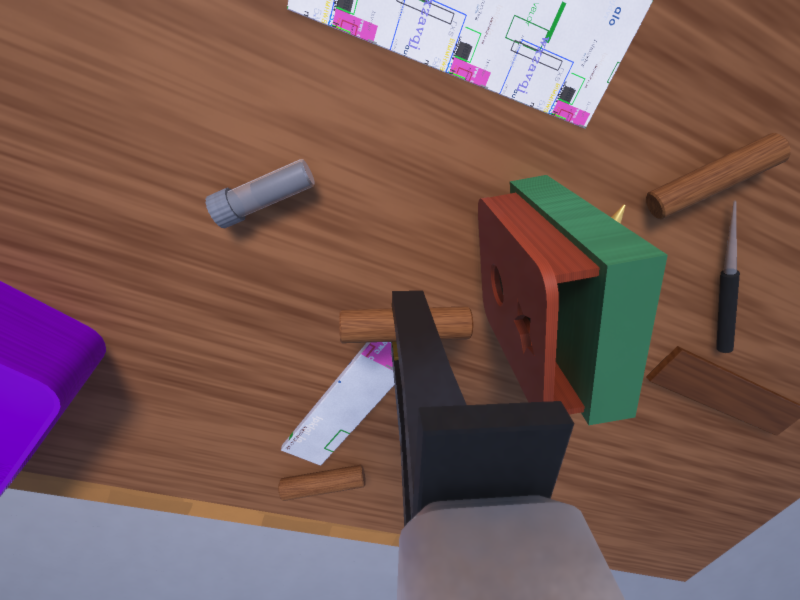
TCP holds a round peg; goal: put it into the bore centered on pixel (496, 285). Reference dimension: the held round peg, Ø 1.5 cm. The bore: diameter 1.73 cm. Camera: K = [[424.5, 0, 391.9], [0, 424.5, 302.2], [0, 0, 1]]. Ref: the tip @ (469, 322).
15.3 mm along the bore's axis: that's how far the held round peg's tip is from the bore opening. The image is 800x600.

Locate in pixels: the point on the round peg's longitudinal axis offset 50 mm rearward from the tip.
(359, 326)
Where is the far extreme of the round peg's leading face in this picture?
(465, 322)
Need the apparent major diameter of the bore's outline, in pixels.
38 px
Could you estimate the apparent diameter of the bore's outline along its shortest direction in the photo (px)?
9 px
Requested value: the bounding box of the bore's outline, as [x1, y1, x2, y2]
[491, 266, 502, 303]
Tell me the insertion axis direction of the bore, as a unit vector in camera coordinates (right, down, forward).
[0.98, -0.18, -0.02]
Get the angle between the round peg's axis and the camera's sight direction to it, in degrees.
76°
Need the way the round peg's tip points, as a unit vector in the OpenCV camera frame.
[1.00, -0.03, 0.07]
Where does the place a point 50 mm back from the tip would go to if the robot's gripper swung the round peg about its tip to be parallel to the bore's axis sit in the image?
(361, 341)
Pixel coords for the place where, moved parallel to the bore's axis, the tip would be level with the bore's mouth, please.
(502, 316)
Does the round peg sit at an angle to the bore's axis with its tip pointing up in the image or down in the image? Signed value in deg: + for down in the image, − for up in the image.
8
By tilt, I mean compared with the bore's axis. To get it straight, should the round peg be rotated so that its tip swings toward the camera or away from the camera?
Toward the camera
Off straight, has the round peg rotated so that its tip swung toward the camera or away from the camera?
Away from the camera
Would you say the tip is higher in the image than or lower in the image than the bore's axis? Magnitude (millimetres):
Lower, 14.7 mm
